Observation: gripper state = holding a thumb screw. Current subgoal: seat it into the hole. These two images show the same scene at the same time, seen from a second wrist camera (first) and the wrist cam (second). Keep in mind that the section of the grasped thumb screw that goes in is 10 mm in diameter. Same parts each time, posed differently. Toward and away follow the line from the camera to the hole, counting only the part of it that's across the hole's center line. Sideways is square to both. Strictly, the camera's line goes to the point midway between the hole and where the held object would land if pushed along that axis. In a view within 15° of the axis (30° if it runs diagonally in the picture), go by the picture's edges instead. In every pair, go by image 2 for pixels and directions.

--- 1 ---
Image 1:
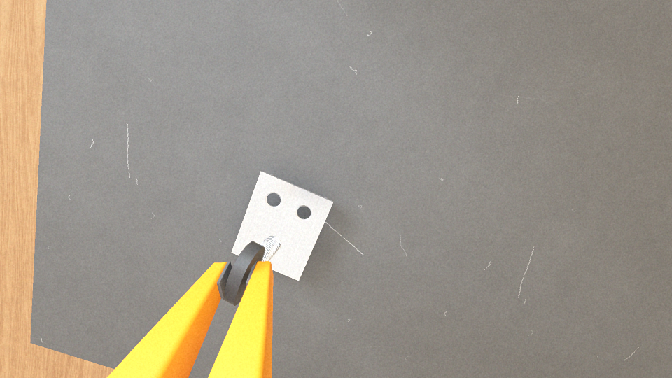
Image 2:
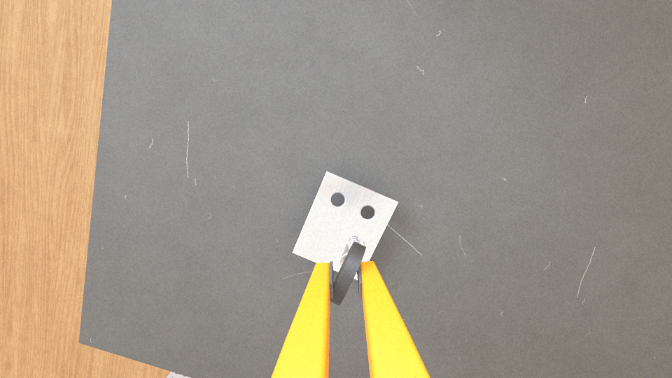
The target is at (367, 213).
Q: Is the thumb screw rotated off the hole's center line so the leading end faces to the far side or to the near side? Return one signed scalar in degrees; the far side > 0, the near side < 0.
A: 0
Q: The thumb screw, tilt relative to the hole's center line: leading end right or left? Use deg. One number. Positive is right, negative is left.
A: 8
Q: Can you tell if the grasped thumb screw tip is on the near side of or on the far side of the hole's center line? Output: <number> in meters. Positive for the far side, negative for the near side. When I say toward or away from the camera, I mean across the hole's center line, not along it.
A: 0.0005
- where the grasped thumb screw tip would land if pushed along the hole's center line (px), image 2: (356, 214)

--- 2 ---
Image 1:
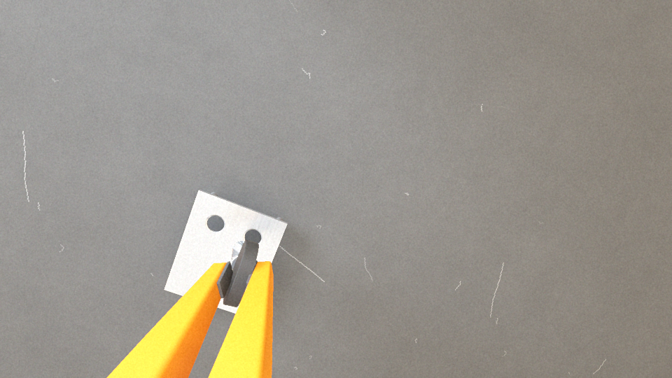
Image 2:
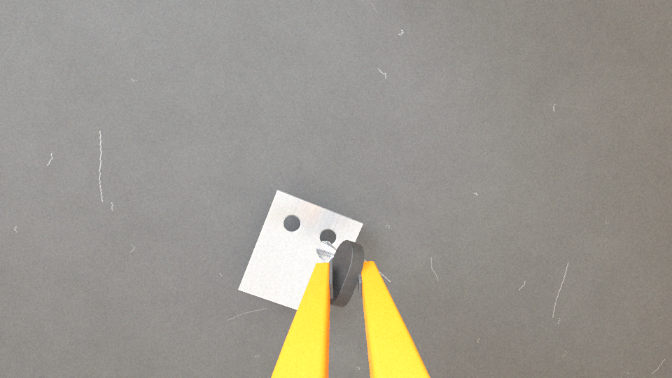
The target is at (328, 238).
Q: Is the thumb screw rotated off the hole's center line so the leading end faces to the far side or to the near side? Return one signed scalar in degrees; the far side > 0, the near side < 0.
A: 2
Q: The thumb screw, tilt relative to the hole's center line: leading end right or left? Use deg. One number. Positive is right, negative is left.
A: -13
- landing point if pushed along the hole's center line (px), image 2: (323, 238)

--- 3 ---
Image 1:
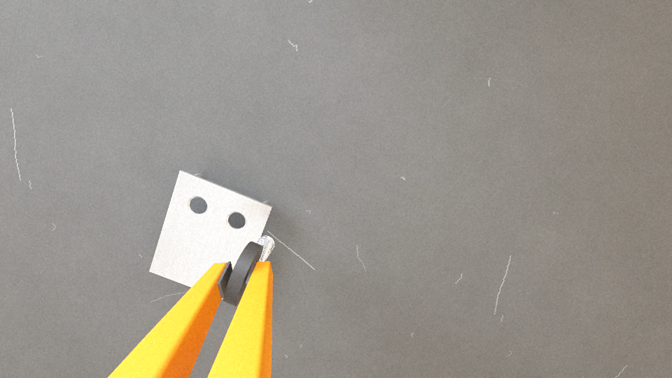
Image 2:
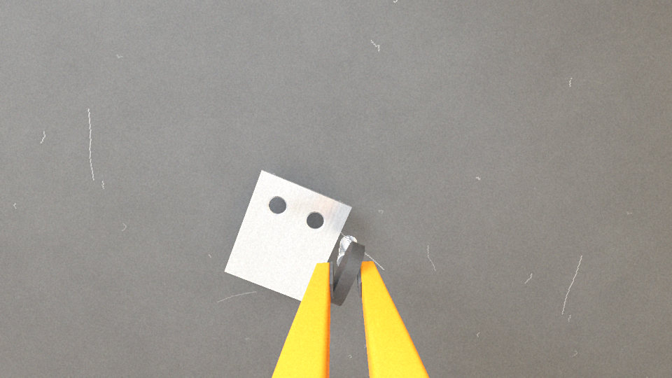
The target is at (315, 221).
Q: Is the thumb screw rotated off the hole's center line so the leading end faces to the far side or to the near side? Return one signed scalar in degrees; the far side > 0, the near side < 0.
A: -1
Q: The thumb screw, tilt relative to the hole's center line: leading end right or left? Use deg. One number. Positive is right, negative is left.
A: 4
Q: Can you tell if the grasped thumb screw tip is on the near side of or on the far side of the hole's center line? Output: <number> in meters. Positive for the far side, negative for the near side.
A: 0.0081
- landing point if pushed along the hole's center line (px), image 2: (348, 236)

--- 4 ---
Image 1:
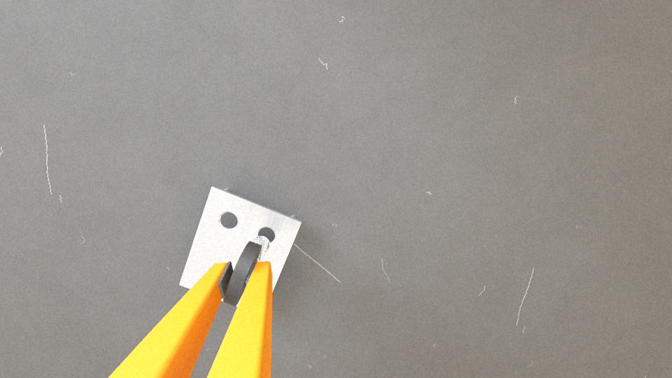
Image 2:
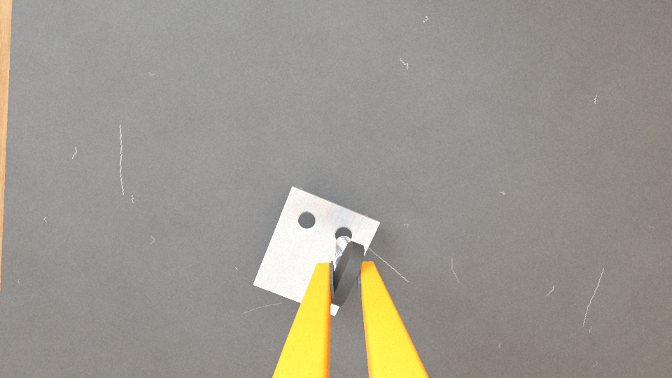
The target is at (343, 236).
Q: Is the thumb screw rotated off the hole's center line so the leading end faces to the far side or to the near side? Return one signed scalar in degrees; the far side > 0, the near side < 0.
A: 0
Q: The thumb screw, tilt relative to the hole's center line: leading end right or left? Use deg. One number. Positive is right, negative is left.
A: 0
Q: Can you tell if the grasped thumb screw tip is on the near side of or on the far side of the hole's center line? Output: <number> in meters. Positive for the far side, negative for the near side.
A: 0.0000
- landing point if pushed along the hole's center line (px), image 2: (343, 236)

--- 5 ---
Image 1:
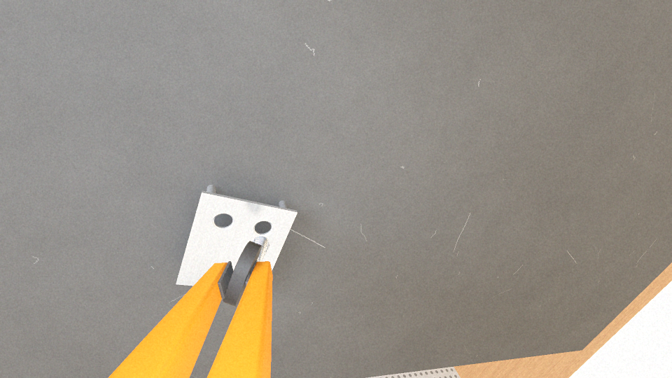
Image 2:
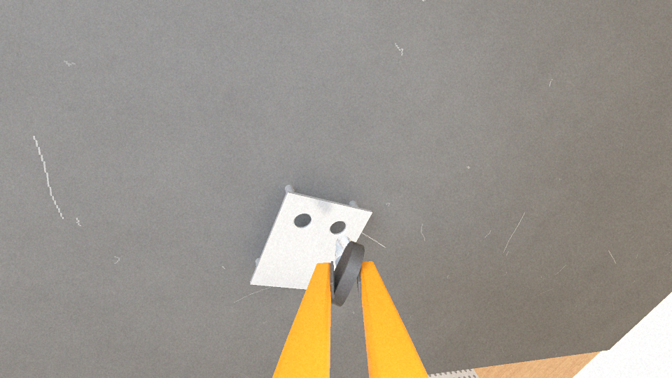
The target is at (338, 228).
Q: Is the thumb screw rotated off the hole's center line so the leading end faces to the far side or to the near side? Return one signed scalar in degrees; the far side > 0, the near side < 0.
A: 23
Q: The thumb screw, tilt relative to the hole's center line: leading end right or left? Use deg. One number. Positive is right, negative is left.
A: 9
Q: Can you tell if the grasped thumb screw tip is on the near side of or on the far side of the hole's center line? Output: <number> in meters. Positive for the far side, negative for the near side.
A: -0.0035
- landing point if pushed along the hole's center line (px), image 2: (335, 225)
